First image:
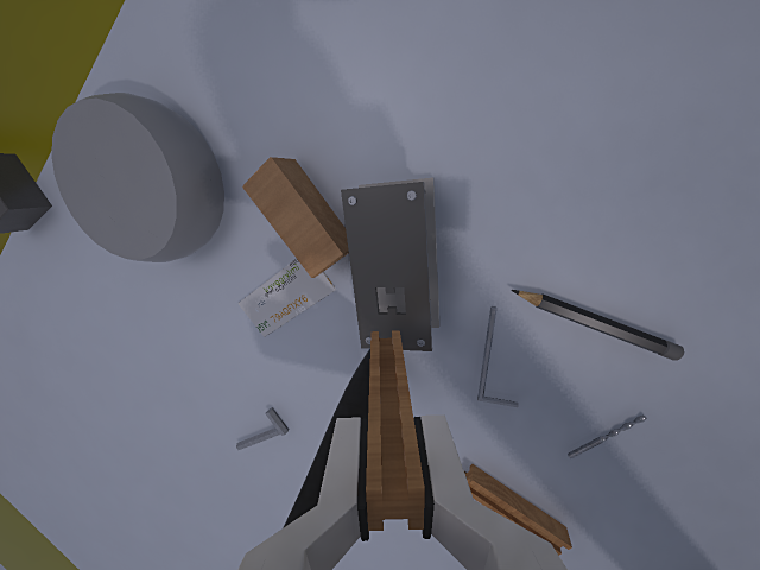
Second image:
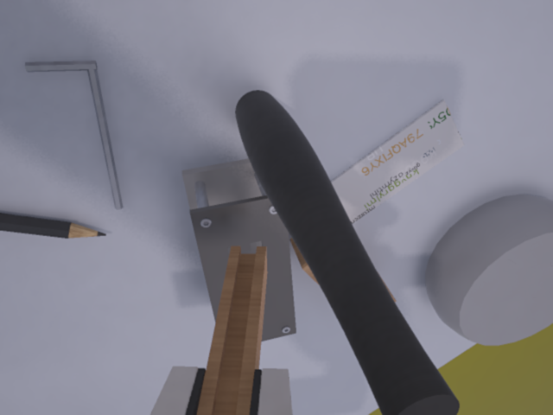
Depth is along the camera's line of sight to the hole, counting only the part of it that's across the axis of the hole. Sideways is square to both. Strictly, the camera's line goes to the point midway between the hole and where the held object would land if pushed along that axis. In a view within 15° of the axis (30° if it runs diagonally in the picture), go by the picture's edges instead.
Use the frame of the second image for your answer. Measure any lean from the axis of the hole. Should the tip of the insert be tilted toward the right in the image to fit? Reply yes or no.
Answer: no

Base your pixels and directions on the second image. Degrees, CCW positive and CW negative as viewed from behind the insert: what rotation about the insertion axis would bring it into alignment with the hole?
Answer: 3.9°

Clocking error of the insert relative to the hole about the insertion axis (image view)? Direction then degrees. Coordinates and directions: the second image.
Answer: CW 3.9 deg

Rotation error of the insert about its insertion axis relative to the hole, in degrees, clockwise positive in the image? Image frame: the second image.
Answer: +3.9

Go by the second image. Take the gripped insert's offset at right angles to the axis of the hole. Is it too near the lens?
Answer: Yes
